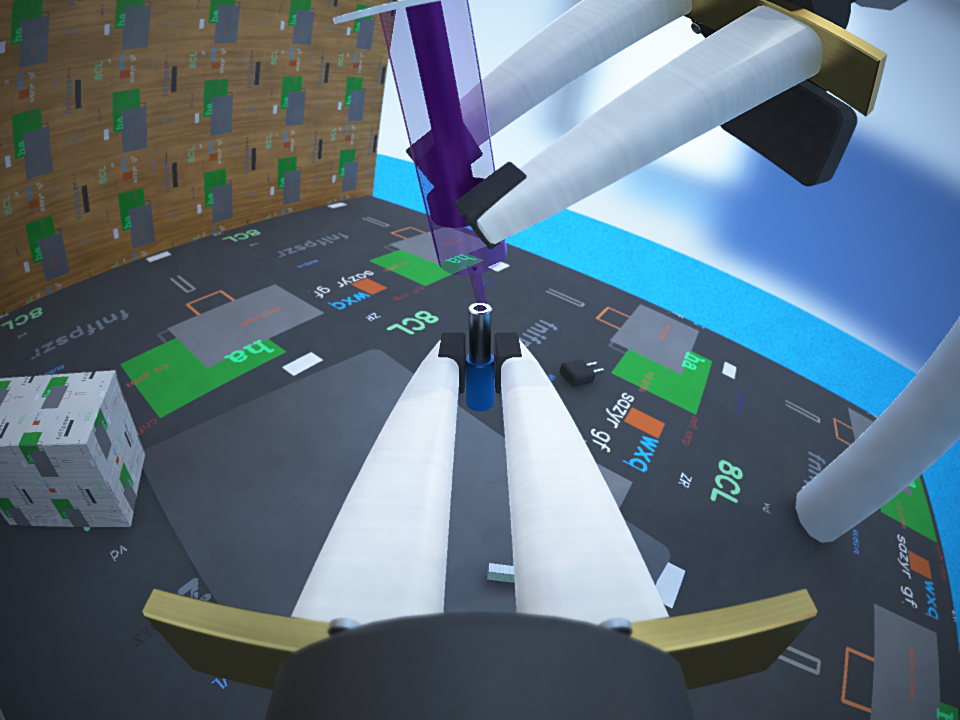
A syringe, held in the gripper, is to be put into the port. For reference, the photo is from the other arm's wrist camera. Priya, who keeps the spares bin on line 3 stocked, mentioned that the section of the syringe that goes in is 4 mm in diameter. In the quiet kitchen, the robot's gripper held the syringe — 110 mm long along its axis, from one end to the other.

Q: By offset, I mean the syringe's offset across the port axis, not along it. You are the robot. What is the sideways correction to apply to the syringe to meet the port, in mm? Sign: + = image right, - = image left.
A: -1 mm
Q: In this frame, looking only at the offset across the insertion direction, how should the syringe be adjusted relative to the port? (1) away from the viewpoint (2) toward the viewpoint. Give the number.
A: 1
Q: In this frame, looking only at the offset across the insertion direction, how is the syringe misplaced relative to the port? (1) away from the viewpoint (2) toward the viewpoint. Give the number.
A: 2
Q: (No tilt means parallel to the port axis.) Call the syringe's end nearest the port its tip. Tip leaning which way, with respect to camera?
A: Away from the camera.
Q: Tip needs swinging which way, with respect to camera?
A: Toward the camera.
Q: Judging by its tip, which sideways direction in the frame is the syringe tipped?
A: Right
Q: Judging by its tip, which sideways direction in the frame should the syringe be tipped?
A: Left
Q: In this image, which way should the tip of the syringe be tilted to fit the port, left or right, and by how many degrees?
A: Left, 8 degrees
